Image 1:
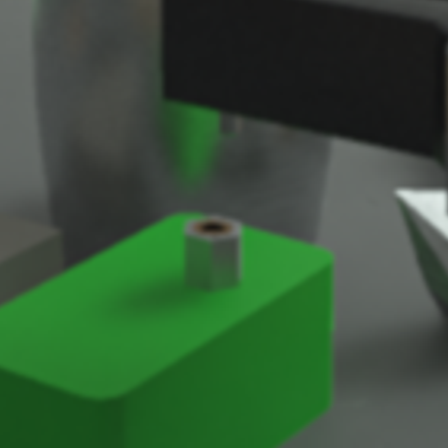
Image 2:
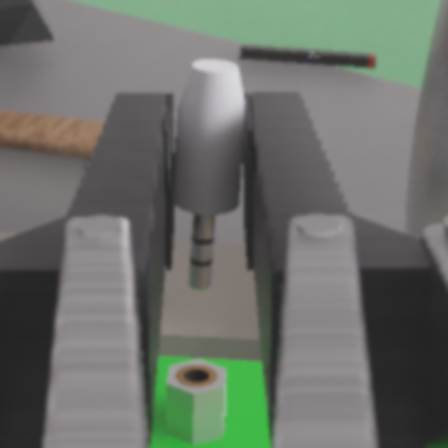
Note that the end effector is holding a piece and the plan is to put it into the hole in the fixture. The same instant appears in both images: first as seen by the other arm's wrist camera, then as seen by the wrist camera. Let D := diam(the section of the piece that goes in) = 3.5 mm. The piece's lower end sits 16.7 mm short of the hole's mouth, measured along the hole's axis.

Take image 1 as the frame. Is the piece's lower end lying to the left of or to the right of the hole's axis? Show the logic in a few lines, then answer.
Lower end at [229, 133], hole at [212, 227]
Gap along the axis ≈ 16.7 mm
Pushed straight in, it lands at [229, 231]
Its miss has a component of 16.2 px to the right
Scale that way ≈ 6.16 px/mm
Offset = 16.2 / 6.16 = 2.6 mm
=> Right
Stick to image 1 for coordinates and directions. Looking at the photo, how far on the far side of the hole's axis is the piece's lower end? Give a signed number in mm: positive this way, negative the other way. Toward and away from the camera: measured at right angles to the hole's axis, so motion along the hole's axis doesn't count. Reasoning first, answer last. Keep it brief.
Image 1: lower end at [229, 133], hole at [212, 227]
Image 2: lower end at [199, 287], hole at [196, 376]
Let g be the gap along the axis, d the offset away from image 1's camera, and s the offset to the right in image 1
s ≈ 2.6 mm
In image 1 it looks 14.9 mm out along the axis: 0.93 g + 0.38 d = 14.9
In image 2 it looks 0.1 mm across the axis (right is positive): 0.87 d + 0.5 s = 0.1
Solving: g = 16.6 mm, d = -1.4 mm
=> -1.4
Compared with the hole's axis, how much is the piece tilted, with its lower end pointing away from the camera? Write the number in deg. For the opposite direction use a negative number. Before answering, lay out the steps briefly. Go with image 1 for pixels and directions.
If it were straight, the piece would be seen about 71° from end-on
It's seen about 73° from end-on
Its upper end leans 73 - 71 = 2° further from the camera, so its lower end points nearer to the camera
=> -2
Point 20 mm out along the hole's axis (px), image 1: [213, 110]
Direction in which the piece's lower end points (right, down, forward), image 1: [-0.02, 0.99, 0.13]
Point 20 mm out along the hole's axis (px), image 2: [199, 258]
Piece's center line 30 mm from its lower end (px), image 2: [212, 99]
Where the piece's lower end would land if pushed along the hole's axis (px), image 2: [196, 386]
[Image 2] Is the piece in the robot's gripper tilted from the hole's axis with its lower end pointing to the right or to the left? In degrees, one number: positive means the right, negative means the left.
-3
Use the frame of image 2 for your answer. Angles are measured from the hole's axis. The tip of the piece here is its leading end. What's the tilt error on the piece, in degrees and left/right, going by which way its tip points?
3° left
